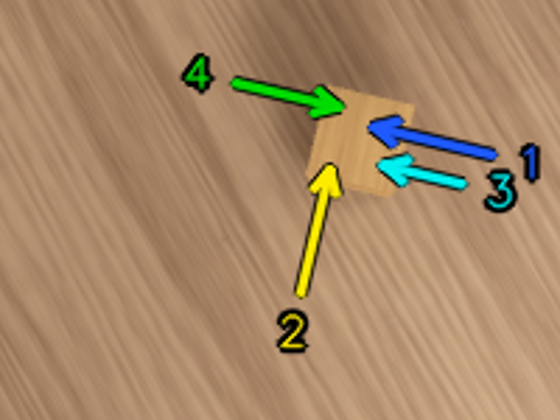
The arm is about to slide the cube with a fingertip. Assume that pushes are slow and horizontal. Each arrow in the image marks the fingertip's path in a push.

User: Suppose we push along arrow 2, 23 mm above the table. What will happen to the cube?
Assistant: It slides, and turns clockwise by about 15° (seen from above).

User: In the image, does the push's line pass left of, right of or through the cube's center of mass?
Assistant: Left of it

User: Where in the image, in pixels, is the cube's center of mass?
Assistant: (359, 143)

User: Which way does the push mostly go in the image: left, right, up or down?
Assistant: up

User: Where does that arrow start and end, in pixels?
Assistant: From (300, 293) to (330, 169)
